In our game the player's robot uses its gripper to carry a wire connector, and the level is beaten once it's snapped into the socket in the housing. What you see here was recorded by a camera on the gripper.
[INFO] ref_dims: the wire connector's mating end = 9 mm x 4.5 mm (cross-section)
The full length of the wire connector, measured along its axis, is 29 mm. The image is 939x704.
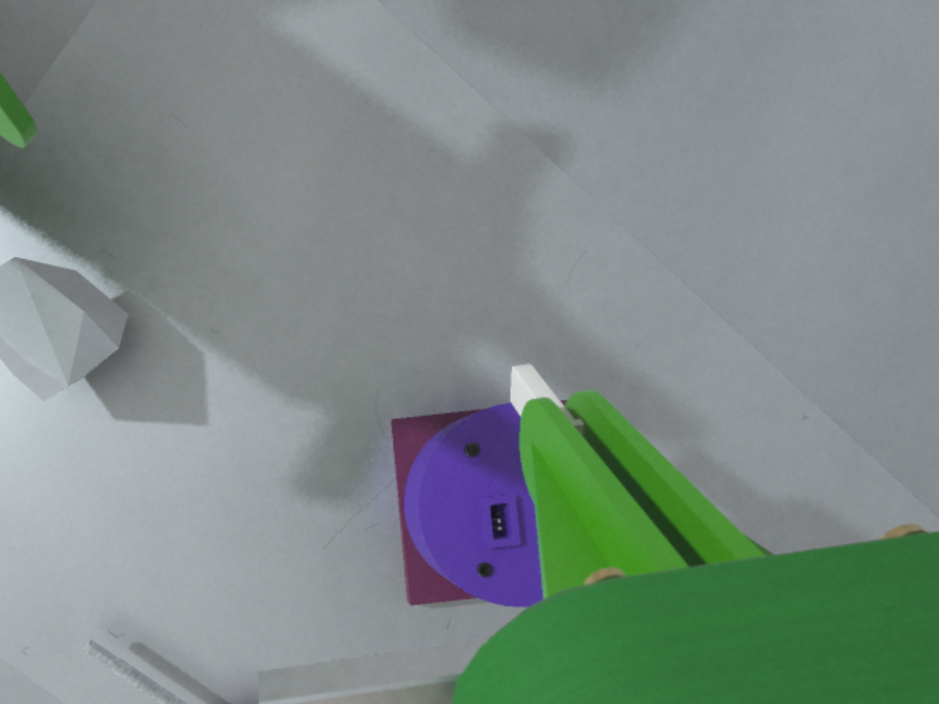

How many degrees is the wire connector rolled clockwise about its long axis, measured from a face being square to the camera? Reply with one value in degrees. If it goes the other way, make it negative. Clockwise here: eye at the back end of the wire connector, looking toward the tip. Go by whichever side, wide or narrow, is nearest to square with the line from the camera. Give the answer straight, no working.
+32

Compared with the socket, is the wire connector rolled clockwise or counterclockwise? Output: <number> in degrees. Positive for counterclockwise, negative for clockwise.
+3

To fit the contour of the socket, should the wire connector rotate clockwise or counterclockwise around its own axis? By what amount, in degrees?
3° clockwise

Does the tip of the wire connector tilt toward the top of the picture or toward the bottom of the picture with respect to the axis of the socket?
up

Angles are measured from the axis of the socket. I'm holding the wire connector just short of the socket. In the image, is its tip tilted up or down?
Up
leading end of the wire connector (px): x=520, y=382
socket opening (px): x=500, y=521
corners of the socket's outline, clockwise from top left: x=489, y=504, x=508, y=502, x=512, y=537, x=493, y=540
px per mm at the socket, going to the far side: 3.7
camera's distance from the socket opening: 18.9 cm
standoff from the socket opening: 26 mm
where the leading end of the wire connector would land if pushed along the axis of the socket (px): x=488, y=397
